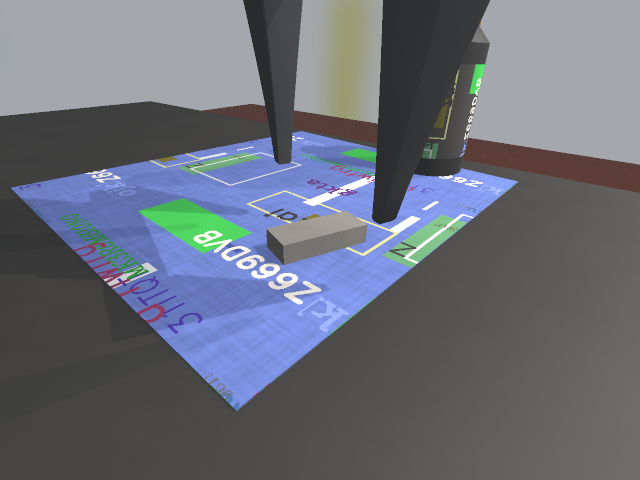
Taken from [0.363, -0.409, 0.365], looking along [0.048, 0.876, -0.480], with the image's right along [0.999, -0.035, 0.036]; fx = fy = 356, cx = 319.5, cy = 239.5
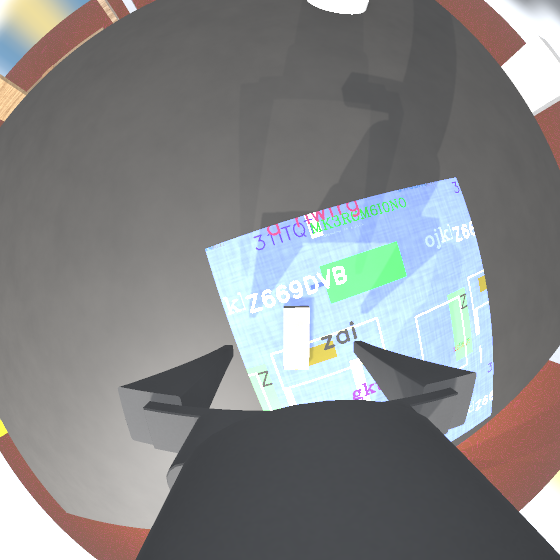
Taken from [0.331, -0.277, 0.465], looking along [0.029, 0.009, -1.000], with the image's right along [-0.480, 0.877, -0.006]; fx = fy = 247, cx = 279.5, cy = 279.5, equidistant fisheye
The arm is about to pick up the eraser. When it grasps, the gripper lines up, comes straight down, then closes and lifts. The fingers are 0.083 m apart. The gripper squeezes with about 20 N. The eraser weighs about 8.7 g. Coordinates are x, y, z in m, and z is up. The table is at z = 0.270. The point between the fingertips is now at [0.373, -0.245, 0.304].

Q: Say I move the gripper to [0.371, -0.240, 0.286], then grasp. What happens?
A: The fingers miss it, and close on air.

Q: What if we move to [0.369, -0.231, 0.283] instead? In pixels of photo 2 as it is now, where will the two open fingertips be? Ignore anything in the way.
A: [256, 346] and [362, 342]

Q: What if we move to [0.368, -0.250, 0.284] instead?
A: [234, 333] and [342, 331]
